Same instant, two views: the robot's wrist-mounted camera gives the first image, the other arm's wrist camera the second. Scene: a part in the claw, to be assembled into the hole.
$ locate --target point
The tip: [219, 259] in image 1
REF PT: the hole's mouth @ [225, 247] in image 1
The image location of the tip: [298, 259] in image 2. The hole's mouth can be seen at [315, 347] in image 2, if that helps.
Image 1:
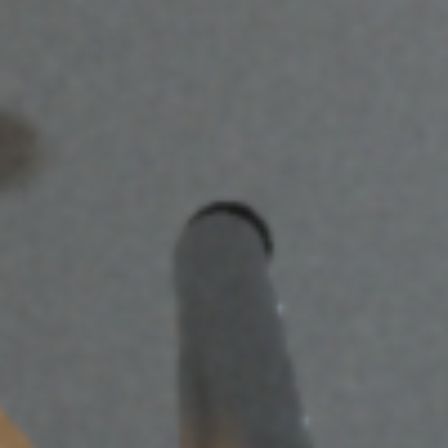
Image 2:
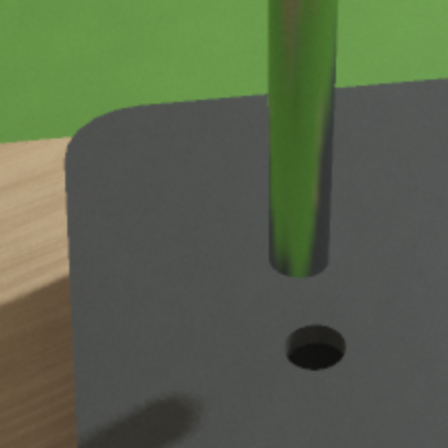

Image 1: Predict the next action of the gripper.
Tilt the part's rear end 7 deg left, pivoting on its tip. Move the part 0.0010 m left and 0.0027 m down in the image. Then guide it straight in.
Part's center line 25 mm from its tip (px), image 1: [227, 321]
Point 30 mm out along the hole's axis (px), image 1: [196, 315]
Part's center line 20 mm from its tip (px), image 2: [300, 149]
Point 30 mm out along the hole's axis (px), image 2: [305, 210]
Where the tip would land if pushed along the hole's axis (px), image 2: [305, 337]
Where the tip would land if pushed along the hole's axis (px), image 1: [234, 223]
